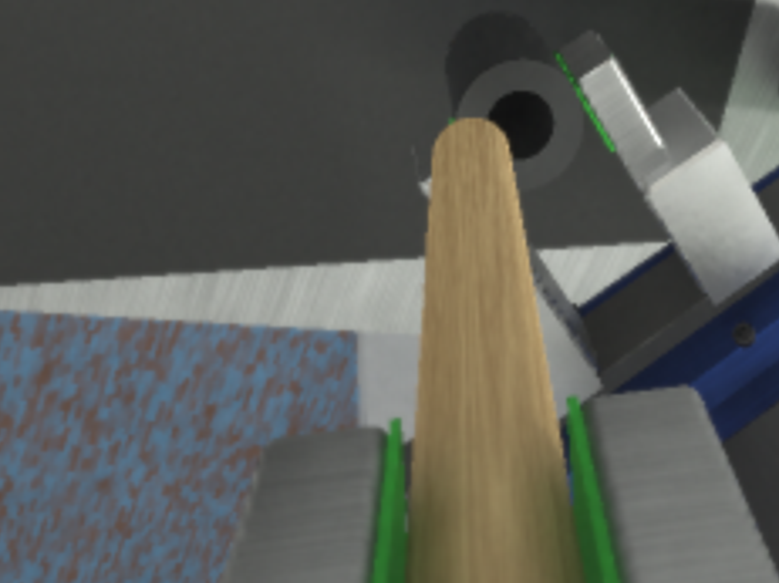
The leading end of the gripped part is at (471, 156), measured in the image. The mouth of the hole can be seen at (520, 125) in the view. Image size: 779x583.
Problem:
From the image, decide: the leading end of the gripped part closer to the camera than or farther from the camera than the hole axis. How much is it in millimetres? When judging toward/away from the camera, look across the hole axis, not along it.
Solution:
Closer, 7.1 mm

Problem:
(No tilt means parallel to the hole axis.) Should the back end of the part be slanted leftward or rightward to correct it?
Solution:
It should be slanted rightward.

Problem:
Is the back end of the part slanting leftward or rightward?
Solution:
It slants leftward.

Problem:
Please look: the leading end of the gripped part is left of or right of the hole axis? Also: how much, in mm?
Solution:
Left, 10.1 mm

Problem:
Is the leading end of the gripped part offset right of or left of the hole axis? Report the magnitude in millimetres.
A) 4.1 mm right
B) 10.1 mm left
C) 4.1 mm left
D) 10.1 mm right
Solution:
B

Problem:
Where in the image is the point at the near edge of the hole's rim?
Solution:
(510, 92)

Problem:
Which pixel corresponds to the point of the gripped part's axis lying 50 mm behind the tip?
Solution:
(481, 351)

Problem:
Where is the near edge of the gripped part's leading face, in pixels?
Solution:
(460, 119)

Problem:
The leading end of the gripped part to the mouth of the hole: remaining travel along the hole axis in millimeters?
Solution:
23.2 mm

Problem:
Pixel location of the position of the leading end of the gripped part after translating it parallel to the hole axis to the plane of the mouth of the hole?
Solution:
(461, 108)
